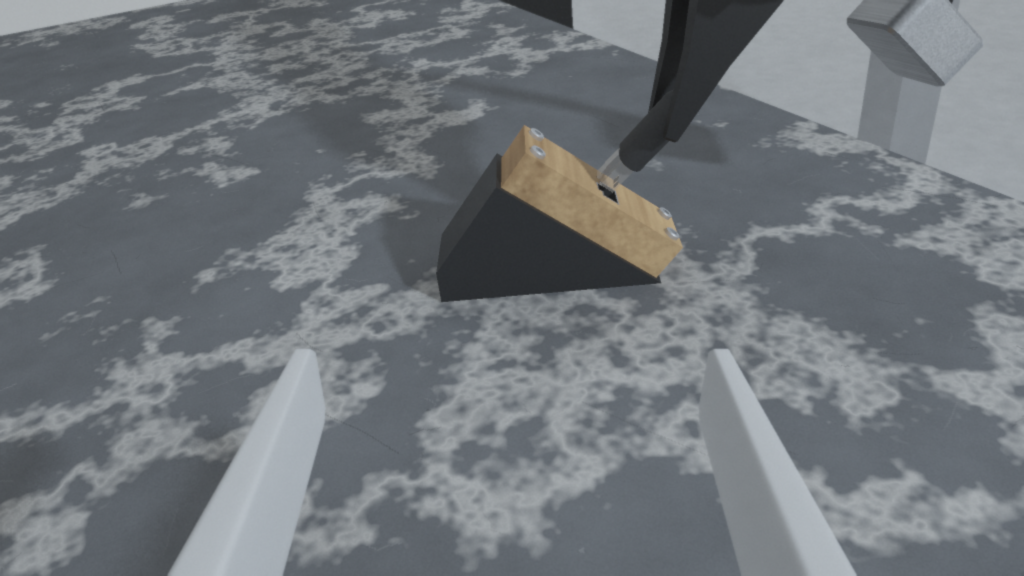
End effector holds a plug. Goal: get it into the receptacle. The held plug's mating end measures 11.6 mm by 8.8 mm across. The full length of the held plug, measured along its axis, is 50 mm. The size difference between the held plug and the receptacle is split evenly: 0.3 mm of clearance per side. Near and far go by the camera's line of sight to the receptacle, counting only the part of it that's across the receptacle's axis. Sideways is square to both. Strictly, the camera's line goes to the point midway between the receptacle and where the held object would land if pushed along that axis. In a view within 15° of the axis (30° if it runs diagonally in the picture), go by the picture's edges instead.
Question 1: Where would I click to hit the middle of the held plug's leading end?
[606, 181]
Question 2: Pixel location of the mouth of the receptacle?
[609, 193]
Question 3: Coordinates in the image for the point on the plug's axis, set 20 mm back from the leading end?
[637, 149]
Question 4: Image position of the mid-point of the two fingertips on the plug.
[660, 132]
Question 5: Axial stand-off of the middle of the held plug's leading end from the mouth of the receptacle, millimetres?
2.5 mm
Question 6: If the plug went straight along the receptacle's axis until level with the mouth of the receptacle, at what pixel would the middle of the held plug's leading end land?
[603, 185]
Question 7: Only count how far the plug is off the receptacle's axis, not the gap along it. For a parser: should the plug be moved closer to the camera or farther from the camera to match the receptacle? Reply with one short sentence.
It should be moved closer to the camera.
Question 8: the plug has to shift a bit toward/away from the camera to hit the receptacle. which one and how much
toward, 2.7 mm
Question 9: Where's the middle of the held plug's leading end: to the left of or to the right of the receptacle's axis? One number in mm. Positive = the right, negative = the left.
-4.0
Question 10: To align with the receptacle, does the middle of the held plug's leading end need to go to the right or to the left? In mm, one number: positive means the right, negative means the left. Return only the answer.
4.0
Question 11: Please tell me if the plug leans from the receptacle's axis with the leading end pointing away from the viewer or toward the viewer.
away
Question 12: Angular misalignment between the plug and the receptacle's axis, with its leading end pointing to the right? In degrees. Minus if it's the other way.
-5
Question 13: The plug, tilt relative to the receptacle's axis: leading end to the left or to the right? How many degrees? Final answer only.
5° left
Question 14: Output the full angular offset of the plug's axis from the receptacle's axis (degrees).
12
